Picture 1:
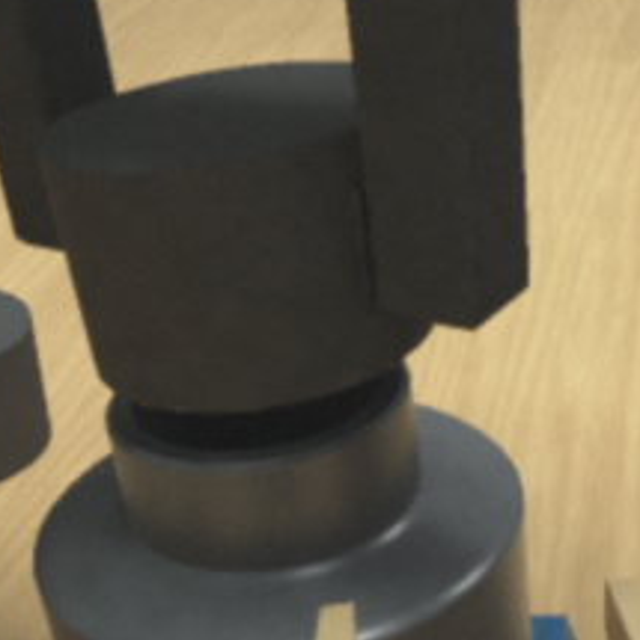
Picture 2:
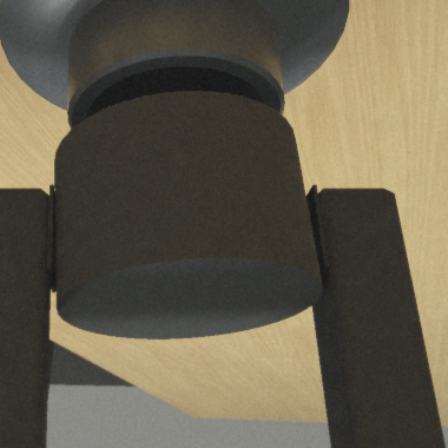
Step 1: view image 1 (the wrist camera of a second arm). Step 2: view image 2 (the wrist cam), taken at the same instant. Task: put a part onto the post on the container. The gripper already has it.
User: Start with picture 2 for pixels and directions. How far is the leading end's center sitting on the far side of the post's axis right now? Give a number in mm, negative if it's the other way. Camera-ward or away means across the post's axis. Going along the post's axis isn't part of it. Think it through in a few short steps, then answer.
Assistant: Picture 2: leading end at (173, 159), post at (174, 120)
Picture 1: leading end at (266, 332), post at (257, 386)
Let g be the gap along the axis, d the offset away from picture 2's camera, and s the offset to the right in picture 2
s ≈ -0.7 mm
In picture 2 it looks 7.1 mm out along the axis: 0.84 g + 0.54 d = 7.1
In picture 1 it looks 2.4 mm across the axis (right is positive): 0.58 d - 0.81 s = 2.4
Solving: g = 6.4 mm, d = 3.2 mm
So: 3.2

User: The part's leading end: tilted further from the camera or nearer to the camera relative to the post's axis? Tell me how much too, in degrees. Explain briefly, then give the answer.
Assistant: If it were straight, the part would be seen about 61° from end-on
It's seen about 61° from end-on
Its back end leans 61 - 61 = 0°
So: 0°

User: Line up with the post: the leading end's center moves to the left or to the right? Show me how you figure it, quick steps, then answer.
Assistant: Leading end at (173, 159), post at (174, 120)
Gap along the axis ≈ 6.4 mm
Pushed straight on, it lands at (171, 129)
Its miss has a component of 3.5 px to the left
Scale that way ≈ 5.29 px/mm
Offset = 3.5 / 5.29 = 0.7 mm
So: Right

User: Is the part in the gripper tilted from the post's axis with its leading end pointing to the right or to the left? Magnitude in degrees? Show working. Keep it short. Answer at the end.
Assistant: Leading end at (173, 159)
20 mm back along its center line: (182, 258)
If it were straight, that would be at (178, 258)
The difference has a component of 4.2 px to the right
At about 5.71 px/mm, that's 4.2 / 5.71 = 0.7 mm
Its back end leans asin(0.7 / 20) = 2° that way, so its leading end points to the left
So: Left, 2°
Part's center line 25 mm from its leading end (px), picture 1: (230, 141)
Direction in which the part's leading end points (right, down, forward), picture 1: [0.13, 0.84, 0.53]
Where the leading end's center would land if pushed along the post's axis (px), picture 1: (274, 376)

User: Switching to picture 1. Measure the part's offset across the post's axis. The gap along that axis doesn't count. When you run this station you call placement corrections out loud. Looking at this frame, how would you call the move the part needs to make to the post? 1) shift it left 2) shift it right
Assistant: 1

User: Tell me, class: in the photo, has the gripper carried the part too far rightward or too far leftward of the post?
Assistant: It has carried it too far rightward.
